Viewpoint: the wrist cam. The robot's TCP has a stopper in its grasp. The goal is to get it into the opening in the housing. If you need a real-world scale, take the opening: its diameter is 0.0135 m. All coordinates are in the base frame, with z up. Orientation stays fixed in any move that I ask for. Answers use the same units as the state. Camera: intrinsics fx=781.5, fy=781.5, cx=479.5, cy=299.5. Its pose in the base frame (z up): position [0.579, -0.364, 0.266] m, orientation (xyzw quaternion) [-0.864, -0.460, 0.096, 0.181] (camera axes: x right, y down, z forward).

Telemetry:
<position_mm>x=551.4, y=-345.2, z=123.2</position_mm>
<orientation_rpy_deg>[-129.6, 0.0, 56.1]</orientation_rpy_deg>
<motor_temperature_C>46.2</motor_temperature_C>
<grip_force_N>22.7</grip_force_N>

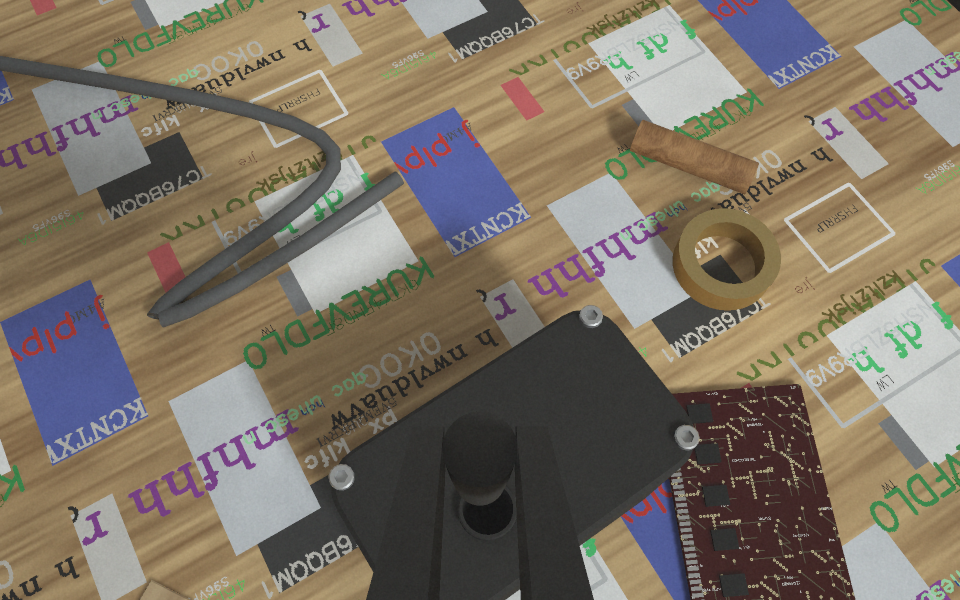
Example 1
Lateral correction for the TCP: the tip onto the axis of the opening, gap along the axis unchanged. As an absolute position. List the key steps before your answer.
Now at x=551.4, y=-345.2, z=123.2
Move by x=1.0, y=1.9, z=0.0
x: 551.4 + 1.0 = 552.4
y: -345.2 + 1.9 = -343.3
z: 123.2 + 0.0 = 123.2
So: x=552.4, y=-343.3, z=123.2

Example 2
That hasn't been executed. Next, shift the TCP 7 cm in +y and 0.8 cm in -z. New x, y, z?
x=551.4, y=-275.2, z=115.2

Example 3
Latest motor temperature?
46.2 C
